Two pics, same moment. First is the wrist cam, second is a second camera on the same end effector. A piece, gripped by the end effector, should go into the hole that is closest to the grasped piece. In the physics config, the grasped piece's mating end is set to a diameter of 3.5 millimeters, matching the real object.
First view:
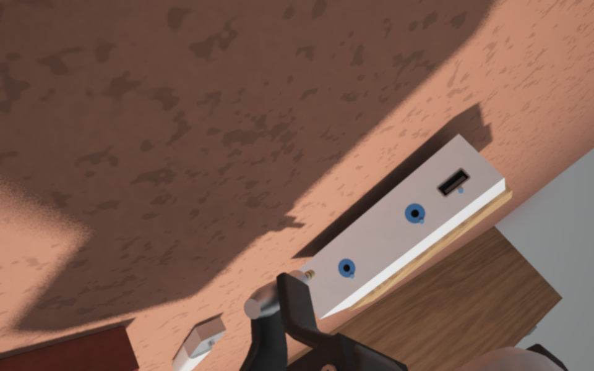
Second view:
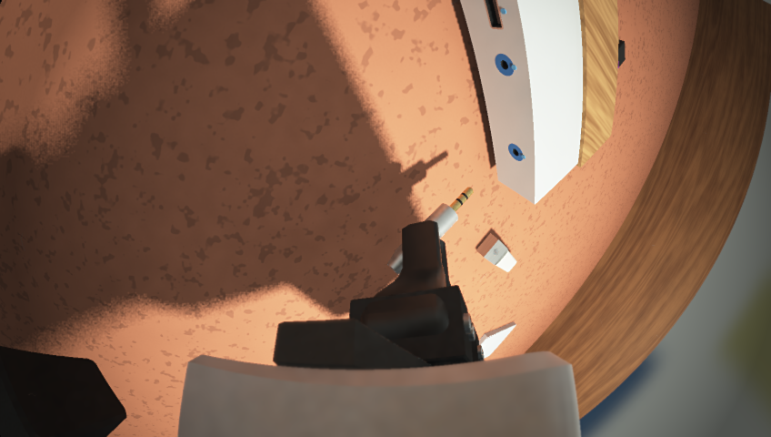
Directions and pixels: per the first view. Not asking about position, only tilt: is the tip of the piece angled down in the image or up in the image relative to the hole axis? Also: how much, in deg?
up, 9 degrees
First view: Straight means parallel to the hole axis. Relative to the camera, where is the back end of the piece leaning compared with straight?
Toward the camera
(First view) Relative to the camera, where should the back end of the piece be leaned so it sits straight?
Away from the camera
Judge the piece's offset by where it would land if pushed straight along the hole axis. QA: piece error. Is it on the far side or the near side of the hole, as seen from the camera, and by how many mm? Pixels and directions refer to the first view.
Far side, 4.9 mm
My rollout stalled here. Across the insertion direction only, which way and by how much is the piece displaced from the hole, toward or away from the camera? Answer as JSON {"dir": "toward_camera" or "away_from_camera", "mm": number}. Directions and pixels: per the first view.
{"dir": "away_from_camera", "mm": 4.9}
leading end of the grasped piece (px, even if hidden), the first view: (311, 273)
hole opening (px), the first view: (346, 268)
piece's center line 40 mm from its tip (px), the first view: (262, 302)
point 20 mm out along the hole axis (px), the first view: (328, 271)
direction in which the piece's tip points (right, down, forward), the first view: [0.42, -0.01, 0.91]
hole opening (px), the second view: (515, 152)
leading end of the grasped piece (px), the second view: (471, 189)
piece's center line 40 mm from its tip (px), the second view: (404, 258)
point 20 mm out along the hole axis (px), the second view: (484, 176)
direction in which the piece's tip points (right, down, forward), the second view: [0.70, -0.68, 0.22]
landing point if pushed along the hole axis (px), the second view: (512, 157)
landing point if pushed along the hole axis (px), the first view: (337, 269)
